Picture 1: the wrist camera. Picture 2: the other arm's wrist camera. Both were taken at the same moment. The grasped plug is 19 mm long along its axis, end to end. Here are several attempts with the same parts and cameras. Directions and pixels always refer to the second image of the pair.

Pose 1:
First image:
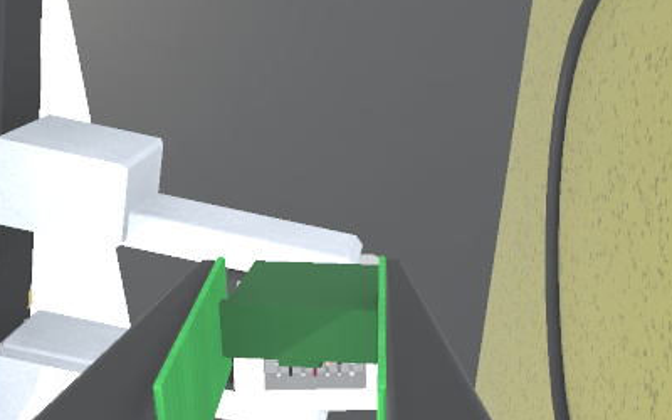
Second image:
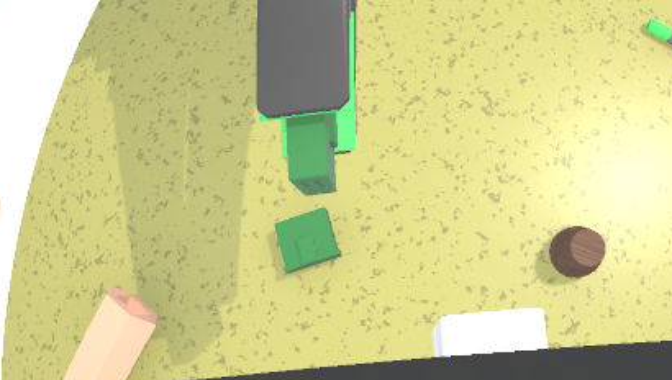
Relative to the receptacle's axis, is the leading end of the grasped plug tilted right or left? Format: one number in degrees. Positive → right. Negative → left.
0
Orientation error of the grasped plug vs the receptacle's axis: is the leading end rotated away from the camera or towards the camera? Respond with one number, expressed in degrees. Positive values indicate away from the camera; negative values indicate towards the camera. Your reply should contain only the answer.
11
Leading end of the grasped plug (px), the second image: (314, 187)

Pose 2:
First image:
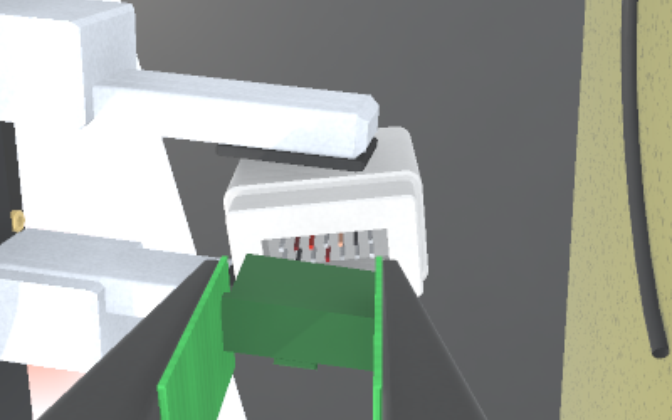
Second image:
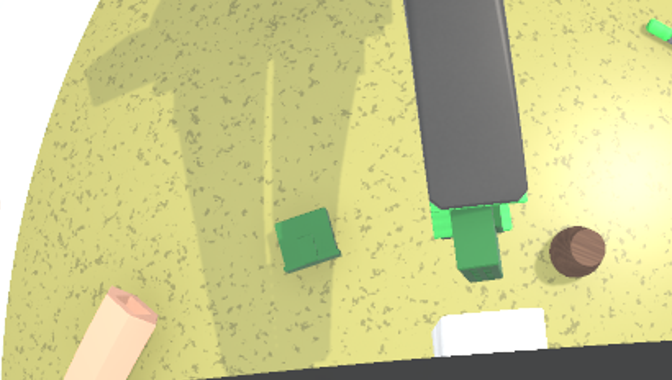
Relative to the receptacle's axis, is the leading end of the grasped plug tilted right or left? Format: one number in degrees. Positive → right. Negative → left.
1
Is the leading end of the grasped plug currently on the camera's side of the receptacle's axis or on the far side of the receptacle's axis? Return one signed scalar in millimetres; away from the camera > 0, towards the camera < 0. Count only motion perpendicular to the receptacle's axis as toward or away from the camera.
-2.3
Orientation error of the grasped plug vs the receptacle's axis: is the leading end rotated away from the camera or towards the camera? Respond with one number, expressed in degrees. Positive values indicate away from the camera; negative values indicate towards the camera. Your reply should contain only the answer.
2
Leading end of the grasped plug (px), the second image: (482, 274)

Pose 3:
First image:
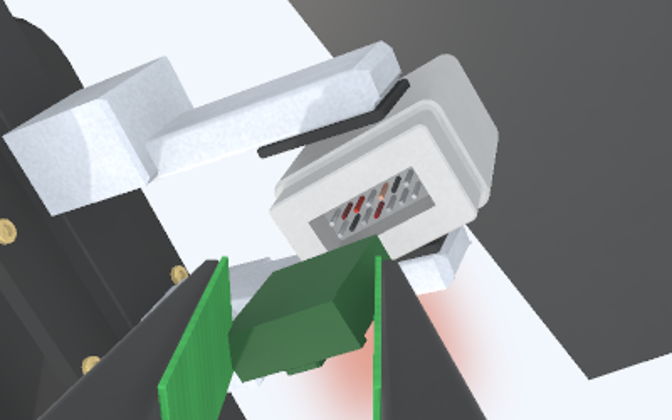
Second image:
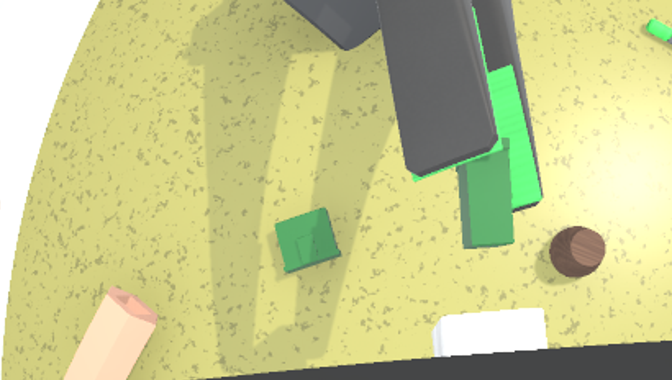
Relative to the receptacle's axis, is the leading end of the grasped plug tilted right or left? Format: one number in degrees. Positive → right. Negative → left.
-2
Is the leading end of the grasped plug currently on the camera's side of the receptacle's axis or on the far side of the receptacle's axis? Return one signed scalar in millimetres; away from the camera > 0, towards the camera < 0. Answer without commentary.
-4.6
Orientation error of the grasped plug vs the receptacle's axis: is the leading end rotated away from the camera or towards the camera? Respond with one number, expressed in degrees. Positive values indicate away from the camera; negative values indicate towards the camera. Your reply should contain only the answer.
12
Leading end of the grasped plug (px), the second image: (486, 246)

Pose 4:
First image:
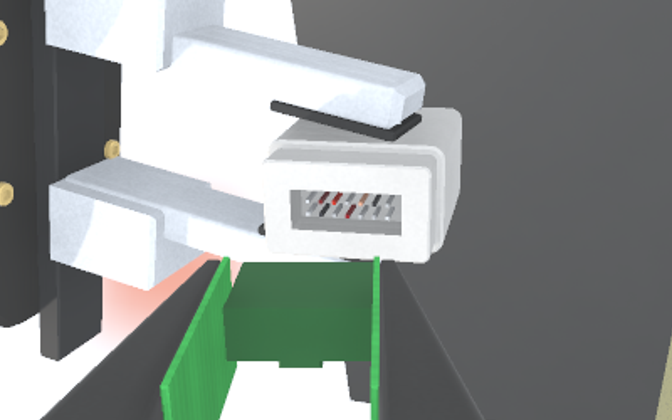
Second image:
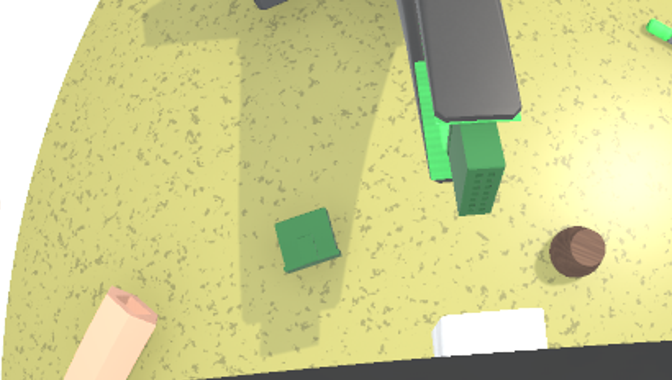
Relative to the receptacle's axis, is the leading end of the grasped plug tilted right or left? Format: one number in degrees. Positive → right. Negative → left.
4
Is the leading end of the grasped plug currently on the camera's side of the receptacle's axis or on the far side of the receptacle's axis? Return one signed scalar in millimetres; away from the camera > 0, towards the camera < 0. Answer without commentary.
0.5
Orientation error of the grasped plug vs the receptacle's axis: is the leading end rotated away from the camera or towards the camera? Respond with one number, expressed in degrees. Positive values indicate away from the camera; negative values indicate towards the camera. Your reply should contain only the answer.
-10
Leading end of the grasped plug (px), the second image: (480, 193)
